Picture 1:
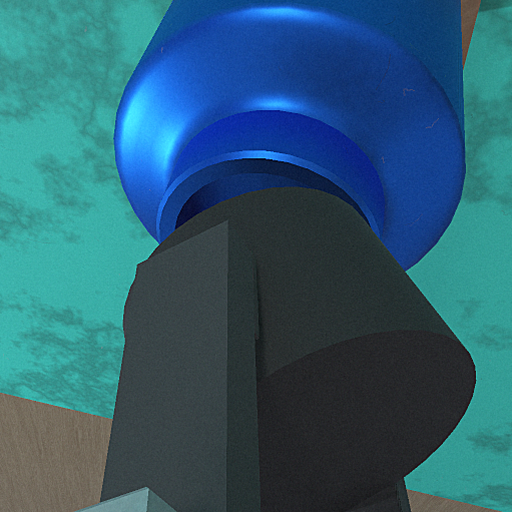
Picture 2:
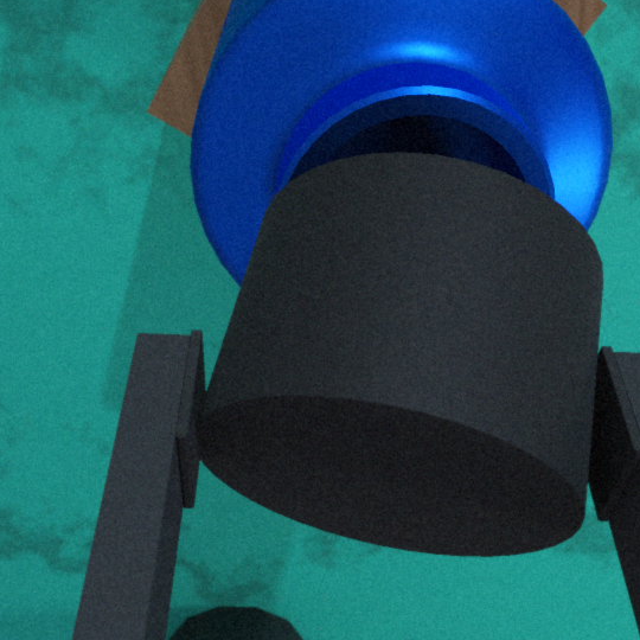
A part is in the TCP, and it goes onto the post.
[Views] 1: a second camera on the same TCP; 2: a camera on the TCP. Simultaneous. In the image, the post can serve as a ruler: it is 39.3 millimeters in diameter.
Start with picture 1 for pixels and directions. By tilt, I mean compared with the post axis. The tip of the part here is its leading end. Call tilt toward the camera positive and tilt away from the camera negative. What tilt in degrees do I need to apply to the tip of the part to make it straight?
+8°
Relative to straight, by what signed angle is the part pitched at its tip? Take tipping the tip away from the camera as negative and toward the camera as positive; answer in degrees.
-8°
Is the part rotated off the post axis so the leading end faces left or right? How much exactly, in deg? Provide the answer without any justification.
30° left
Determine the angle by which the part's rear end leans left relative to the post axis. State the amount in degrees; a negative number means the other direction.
-30
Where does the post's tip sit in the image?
(265, 250)
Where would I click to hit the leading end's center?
(253, 300)
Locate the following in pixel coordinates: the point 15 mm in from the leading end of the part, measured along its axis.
(289, 367)
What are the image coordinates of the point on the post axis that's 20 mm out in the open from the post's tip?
(243, 338)
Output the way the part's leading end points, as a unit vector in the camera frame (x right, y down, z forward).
[-0.34, -0.70, 0.63]
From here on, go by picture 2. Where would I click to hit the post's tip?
(415, 229)
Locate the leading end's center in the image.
(425, 269)
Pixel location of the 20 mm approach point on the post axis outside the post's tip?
(434, 301)
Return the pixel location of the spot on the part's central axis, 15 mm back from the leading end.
(404, 372)
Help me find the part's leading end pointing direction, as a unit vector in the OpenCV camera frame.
[0.22, -0.85, 0.48]
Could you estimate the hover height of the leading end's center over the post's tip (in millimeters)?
11.9
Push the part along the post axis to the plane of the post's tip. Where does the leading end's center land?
(415, 228)
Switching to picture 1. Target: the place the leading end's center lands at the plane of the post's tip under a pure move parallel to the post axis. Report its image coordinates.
(265, 250)
